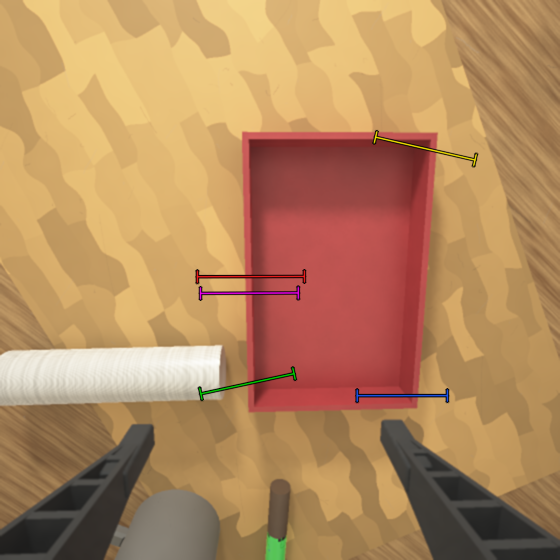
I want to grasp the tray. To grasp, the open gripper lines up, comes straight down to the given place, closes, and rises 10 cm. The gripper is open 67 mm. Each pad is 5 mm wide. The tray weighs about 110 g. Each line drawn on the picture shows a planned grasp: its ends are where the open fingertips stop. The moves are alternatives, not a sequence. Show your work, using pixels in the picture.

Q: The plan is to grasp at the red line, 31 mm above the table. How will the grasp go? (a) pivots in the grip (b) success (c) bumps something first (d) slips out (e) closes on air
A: Open fingertips: [197, 276] and [304, 276]
Way in: clear.
Between the pads: nothing. They close 4 mm short of it.
Answer: e

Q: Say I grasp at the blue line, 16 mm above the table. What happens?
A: Open fingertips: [357, 395] and [447, 395]
Way in: a finger hits the tray at [352, 407].
Answer: A finger hits the tray on the way in.

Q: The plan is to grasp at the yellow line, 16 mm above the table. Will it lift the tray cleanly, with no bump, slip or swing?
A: Open fingertips: [375, 137] and [474, 159]
Way in: a finger hits the tray at [370, 136].
Answer: No.

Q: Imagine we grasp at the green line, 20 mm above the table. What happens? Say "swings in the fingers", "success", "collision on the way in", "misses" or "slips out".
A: Open fingertips: [200, 393] and [293, 373]
Way in: a finger hits the rod at [195, 397].
Answer: collision on the way in
